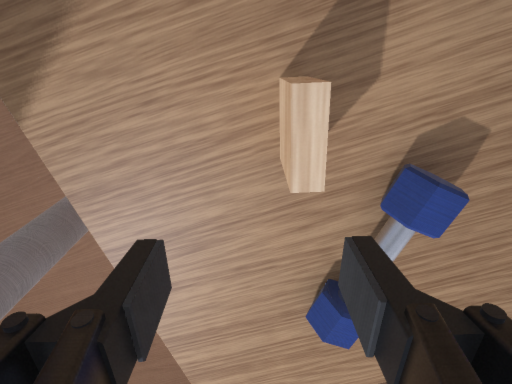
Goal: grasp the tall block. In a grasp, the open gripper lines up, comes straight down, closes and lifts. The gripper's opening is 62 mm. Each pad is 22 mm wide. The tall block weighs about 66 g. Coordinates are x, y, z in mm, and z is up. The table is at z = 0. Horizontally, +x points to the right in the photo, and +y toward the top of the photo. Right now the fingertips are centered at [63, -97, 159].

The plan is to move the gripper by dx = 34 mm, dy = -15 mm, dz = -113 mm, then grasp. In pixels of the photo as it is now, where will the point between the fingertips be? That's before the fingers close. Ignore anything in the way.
[298, 181]

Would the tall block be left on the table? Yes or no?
No

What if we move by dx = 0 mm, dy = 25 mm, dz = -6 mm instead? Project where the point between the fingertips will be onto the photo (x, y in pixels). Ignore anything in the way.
[254, 192]

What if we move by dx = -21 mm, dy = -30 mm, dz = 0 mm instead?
[203, 322]

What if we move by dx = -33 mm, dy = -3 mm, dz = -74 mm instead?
[199, 188]

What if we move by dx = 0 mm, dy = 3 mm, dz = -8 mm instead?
[254, 242]
